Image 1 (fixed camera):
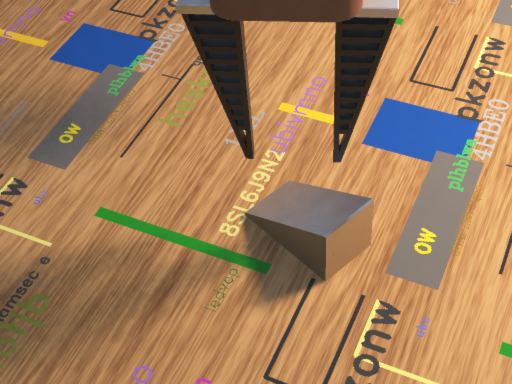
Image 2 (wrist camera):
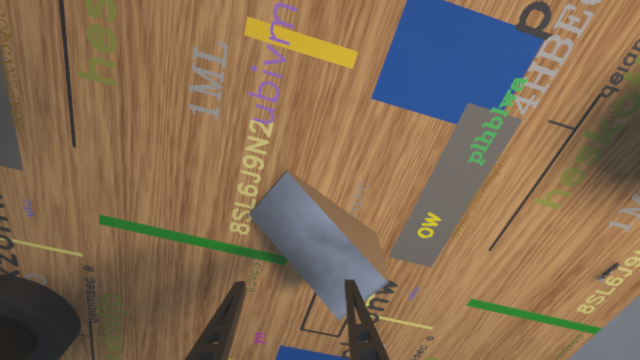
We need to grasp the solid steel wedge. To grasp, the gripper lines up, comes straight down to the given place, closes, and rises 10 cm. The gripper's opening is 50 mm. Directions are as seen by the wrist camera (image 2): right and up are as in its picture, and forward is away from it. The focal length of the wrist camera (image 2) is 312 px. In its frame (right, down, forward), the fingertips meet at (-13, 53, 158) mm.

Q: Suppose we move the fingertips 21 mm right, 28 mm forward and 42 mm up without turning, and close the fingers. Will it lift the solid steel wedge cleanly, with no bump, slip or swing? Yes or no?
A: No

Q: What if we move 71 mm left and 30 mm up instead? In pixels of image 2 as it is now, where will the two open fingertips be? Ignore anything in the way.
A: (105, 227) and (203, 225)

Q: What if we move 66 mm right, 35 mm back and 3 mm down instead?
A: (392, 323) and (520, 321)
